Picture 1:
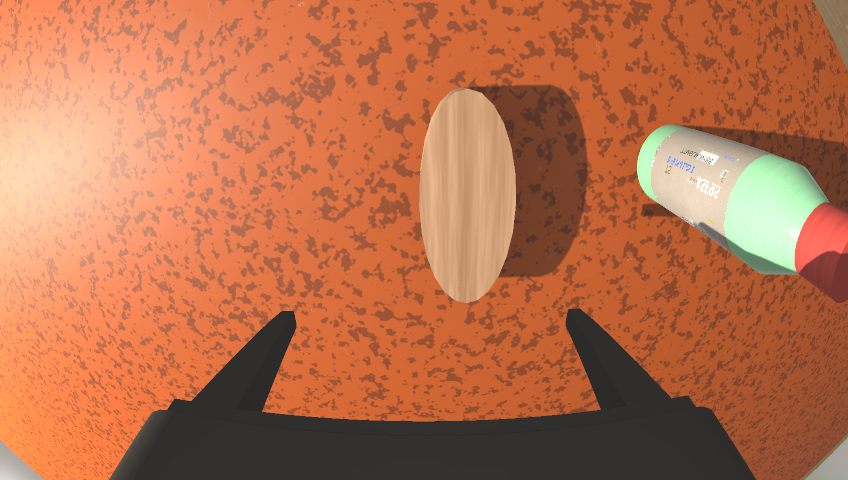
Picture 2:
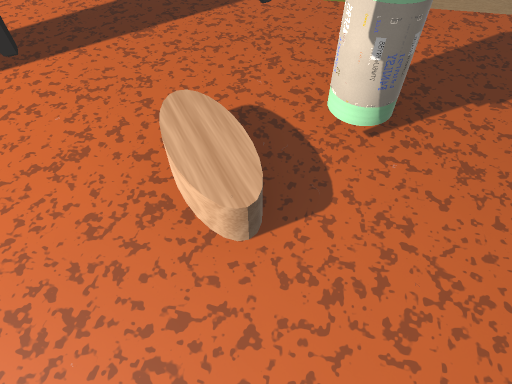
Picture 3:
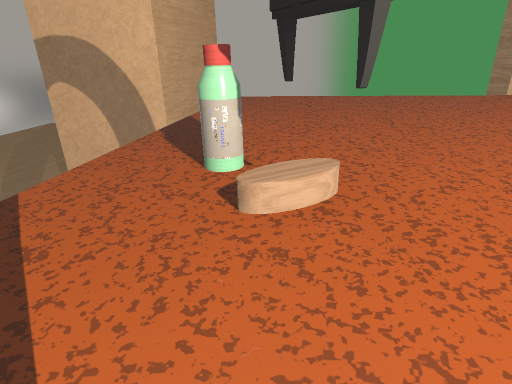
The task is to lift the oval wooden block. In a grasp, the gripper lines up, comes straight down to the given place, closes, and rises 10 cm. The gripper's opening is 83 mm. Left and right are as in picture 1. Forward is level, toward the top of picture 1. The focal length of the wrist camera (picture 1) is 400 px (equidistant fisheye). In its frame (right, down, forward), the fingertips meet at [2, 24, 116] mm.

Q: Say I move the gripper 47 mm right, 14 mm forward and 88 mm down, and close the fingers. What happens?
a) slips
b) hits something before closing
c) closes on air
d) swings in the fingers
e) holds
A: b

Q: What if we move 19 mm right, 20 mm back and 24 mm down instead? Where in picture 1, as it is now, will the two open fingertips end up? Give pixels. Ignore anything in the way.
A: [371, 329] and [585, 323]

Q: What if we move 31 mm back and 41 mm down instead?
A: [333, 325] and [526, 324]
